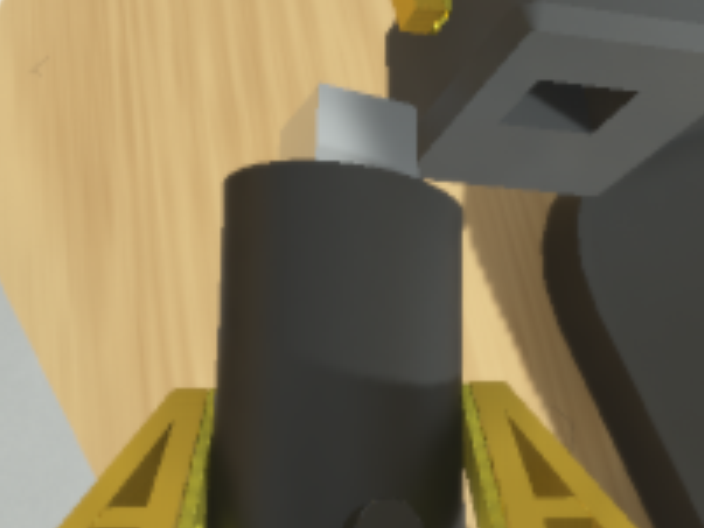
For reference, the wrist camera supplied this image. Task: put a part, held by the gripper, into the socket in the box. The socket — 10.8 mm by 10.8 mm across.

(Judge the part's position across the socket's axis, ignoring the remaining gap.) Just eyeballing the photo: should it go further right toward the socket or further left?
It should go further right.

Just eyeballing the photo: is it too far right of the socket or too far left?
It's too far left.

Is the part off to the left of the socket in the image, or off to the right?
It's off to the left.

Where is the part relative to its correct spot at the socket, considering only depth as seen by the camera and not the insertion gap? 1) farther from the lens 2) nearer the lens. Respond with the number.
2

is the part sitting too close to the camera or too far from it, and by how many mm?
too close to the camera, 5 mm

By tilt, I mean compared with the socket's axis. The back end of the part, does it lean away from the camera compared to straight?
No

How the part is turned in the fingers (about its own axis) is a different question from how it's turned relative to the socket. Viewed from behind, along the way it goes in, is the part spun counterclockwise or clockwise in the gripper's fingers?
clockwise

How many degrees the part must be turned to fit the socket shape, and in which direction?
8° counterclockwise

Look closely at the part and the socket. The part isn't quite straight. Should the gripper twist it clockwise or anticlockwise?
anticlockwise

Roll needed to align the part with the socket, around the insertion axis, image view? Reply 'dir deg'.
ccw 8
